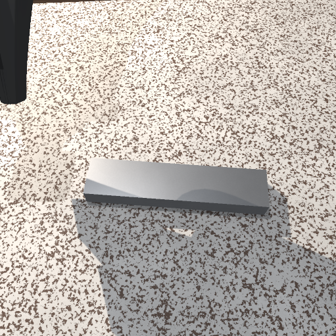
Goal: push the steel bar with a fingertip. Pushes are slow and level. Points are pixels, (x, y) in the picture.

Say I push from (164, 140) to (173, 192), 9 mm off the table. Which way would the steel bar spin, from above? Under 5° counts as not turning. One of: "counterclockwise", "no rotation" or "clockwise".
counterclockwise
